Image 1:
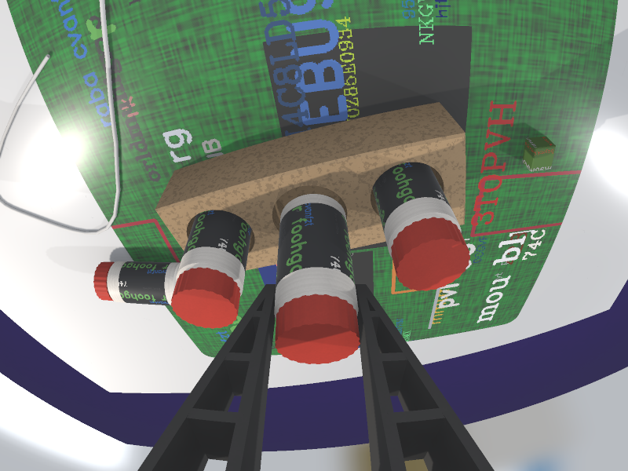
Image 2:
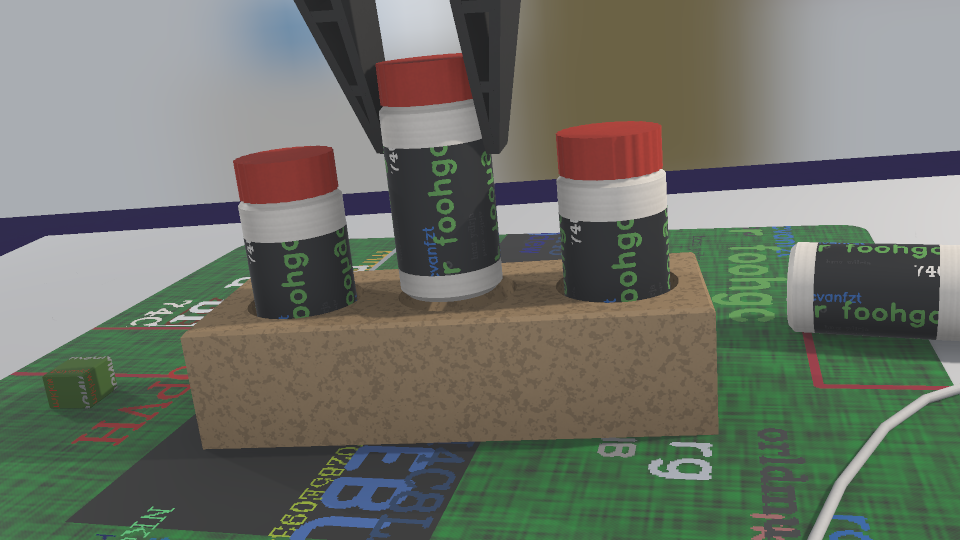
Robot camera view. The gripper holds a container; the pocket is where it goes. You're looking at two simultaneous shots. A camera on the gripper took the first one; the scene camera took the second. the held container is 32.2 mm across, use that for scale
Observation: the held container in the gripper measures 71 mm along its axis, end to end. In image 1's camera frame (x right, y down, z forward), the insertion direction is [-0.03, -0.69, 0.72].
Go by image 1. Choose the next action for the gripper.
It's lined up and straight, so slide it straight in.
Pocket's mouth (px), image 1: [309, 216]
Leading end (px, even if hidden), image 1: [313, 217]
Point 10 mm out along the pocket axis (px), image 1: [310, 229]
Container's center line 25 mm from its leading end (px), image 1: [314, 254]
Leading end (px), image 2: [452, 287]
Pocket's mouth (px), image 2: [457, 291]
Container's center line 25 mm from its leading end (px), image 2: [444, 210]
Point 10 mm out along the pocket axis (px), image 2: [454, 260]
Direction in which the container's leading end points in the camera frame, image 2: [0.10, 0.95, 0.28]
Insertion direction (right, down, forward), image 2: [0.10, 0.95, 0.28]
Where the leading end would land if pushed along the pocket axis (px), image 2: [452, 290]
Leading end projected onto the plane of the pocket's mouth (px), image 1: [313, 216]
